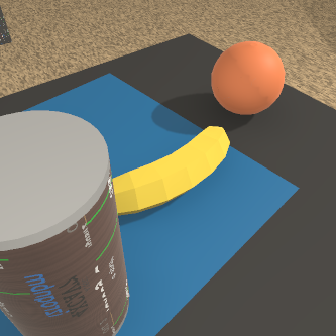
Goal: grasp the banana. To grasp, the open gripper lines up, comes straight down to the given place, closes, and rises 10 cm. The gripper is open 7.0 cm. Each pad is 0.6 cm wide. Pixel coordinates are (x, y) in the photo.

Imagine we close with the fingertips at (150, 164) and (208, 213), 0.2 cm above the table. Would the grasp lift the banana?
Yes.
